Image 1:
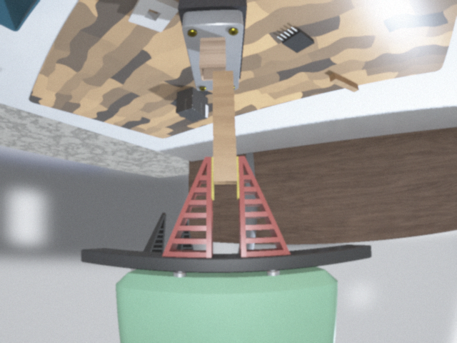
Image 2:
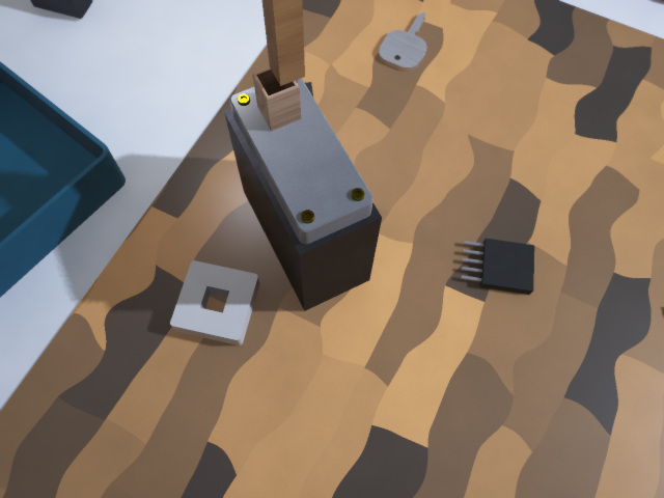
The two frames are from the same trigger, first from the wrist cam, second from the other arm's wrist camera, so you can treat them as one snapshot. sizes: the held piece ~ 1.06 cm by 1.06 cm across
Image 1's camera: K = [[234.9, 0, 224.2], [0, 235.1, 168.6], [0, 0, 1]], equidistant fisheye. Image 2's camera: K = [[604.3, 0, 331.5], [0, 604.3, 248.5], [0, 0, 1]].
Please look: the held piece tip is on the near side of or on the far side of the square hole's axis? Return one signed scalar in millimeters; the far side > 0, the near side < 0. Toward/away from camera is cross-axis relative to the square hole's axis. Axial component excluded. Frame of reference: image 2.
2.1

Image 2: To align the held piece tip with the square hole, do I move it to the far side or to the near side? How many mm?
2.1 mm to the near side

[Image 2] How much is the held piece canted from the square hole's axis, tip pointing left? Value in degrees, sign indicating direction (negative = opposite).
0

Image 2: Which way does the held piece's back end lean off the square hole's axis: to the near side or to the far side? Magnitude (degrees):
0°

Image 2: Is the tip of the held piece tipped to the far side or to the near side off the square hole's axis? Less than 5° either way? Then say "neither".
neither
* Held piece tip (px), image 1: (223, 76)
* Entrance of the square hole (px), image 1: (213, 73)
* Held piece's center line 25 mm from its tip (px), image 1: (223, 117)
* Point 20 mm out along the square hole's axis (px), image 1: (213, 106)
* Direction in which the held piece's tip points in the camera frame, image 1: [-0.02, -0.98, 0.18]
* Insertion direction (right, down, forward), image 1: [-0.02, -0.98, 0.18]
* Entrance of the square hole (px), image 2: (275, 80)
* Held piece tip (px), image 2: (287, 71)
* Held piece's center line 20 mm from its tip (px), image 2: (284, 34)
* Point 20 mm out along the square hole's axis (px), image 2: (271, 44)
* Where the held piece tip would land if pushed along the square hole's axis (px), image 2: (287, 74)
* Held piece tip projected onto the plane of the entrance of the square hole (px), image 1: (222, 73)

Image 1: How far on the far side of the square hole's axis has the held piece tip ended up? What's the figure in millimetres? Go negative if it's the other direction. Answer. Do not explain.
-0.4

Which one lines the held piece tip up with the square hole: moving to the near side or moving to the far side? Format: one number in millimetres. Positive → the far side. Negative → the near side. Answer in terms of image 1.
0.4
